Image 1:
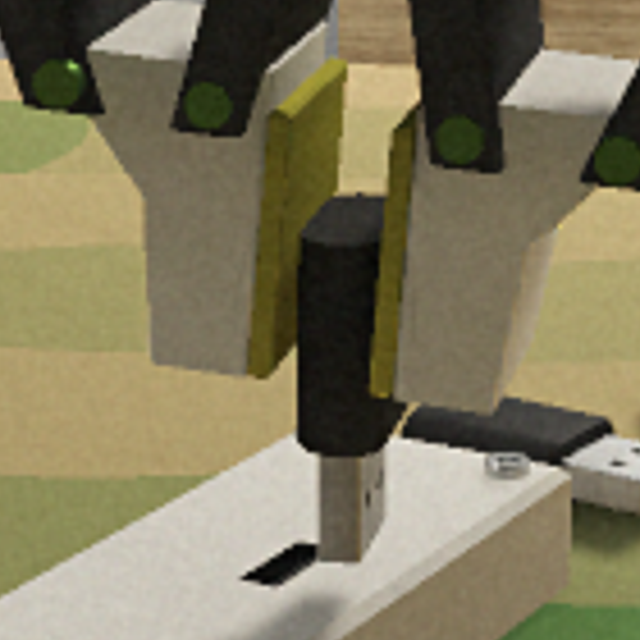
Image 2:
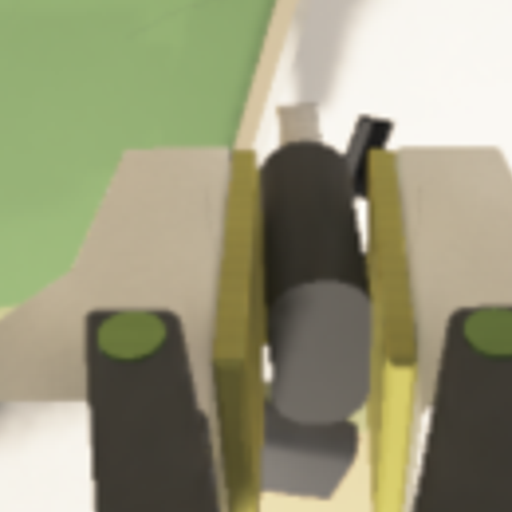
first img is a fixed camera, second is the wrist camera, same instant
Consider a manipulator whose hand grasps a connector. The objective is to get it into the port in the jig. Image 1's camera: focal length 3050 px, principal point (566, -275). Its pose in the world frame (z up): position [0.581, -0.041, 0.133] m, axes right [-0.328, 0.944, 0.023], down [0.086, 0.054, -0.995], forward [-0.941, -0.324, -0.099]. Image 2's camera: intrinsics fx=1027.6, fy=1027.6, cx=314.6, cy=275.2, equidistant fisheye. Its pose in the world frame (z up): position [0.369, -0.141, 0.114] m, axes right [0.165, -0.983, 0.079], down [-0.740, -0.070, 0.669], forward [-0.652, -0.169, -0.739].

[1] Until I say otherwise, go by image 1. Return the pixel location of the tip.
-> (352, 539)
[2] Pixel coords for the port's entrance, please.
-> (288, 563)
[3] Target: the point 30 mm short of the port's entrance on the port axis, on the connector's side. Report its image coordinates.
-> (292, 281)
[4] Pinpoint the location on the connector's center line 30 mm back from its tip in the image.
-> (355, 254)
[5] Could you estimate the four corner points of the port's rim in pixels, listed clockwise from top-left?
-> (237, 579), (298, 540), (337, 548), (277, 587)
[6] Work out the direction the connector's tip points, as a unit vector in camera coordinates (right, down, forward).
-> [-0.02, 0.99, 0.15]
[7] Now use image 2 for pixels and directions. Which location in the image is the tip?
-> (297, 148)
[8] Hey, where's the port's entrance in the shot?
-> (362, 158)
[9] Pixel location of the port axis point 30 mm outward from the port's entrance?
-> (397, 336)
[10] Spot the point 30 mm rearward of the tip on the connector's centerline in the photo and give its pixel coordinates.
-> (318, 328)
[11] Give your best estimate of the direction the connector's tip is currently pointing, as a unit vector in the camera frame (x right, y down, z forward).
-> [-0.07, -0.63, 0.77]
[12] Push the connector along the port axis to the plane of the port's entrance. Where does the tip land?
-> (294, 122)
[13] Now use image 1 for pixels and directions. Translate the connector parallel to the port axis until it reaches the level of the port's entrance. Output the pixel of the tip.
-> (351, 590)
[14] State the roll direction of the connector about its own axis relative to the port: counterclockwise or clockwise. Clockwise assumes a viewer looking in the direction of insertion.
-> Counterclockwise
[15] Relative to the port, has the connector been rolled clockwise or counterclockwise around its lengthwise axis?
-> Counterclockwise
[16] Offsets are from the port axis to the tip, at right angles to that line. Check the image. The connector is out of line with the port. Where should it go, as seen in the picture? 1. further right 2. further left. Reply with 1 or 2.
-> 2
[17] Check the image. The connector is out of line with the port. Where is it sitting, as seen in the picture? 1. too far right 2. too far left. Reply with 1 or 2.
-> 1
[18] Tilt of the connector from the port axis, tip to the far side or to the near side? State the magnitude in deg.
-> Far side, 3°
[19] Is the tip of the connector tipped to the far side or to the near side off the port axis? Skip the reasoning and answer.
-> Far side
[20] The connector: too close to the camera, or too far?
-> Too close
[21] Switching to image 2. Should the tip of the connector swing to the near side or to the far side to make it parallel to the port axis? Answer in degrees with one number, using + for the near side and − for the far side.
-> 3
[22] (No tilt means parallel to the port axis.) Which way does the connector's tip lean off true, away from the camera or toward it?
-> Away
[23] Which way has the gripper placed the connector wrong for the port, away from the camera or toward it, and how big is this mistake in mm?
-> Toward the camera, 6.6 mm.
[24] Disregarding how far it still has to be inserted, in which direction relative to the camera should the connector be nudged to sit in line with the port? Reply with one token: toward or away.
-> away
